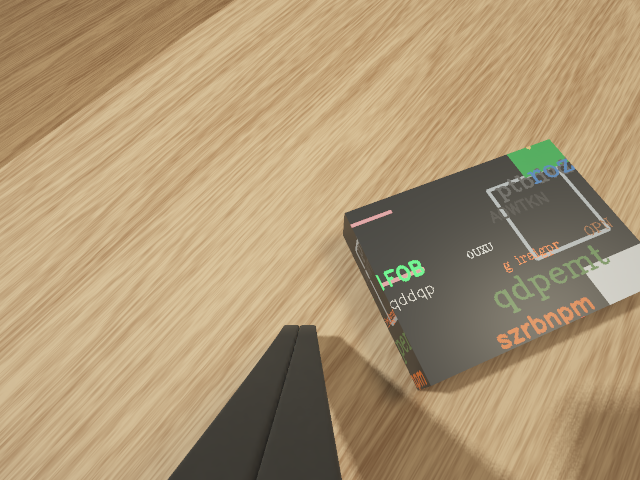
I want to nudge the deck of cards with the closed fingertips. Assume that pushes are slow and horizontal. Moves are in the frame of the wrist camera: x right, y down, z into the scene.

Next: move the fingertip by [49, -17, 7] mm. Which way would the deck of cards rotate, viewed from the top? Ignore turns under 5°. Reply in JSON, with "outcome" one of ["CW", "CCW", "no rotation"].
{"outcome": "no rotation"}
